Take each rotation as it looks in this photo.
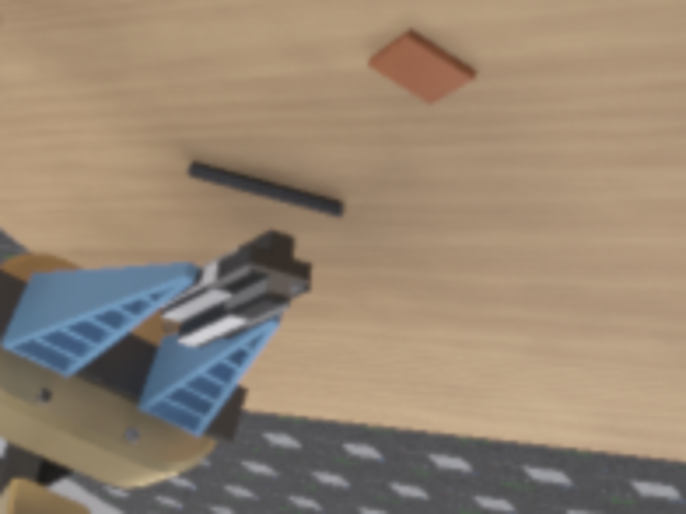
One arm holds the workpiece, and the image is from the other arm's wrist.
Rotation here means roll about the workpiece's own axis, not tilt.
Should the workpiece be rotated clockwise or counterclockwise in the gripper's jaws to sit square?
Clockwise
